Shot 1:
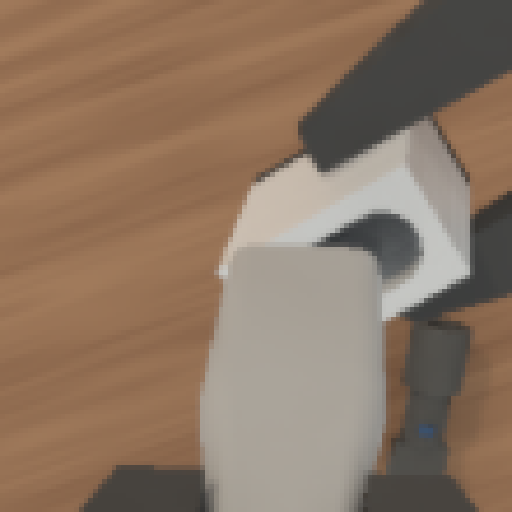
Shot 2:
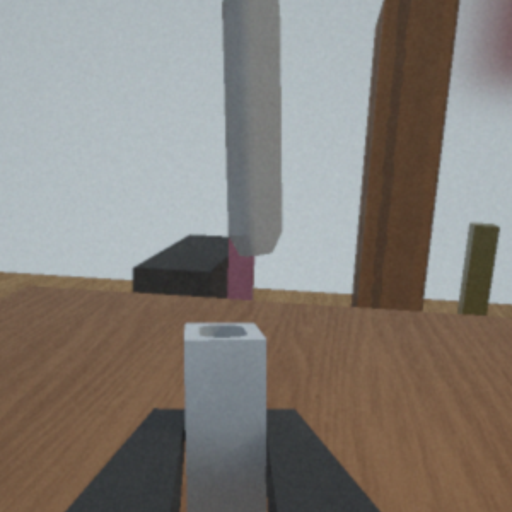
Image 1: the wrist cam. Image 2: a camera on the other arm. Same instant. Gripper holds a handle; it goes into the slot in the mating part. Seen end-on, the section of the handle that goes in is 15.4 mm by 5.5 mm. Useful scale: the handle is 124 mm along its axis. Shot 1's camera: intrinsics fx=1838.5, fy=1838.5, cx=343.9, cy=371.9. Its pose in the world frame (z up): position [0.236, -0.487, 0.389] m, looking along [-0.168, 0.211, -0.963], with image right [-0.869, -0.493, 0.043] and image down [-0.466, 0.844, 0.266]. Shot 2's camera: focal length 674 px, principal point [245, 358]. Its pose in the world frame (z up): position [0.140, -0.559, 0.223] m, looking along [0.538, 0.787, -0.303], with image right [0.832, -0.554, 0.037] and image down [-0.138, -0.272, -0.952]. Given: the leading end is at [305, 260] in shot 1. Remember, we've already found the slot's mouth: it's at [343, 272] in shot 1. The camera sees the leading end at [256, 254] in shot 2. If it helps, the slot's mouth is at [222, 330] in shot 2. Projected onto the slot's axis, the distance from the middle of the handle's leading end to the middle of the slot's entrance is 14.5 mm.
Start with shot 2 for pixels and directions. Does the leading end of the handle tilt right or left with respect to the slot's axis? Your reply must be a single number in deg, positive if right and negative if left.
1
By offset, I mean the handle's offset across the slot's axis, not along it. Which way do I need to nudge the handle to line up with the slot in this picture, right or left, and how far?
Left, 6.6 mm
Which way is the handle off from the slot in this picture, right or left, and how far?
Right, 6.6 mm
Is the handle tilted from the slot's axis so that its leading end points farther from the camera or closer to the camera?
farther
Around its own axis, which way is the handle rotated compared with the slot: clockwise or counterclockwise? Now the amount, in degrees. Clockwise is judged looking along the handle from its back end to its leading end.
clockwise, 34 degrees
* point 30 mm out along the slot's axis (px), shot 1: [324, 368]
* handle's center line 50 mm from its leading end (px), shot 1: [289, 450]
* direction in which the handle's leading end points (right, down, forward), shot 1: [0.00, -0.35, 0.94]
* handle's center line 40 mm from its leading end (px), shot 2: [252, 25]
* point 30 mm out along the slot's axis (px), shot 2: [220, 170]
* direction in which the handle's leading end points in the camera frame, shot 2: [0.02, 0.97, 0.22]
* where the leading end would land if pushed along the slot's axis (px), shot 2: [256, 330]
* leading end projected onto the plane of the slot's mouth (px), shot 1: [316, 221]
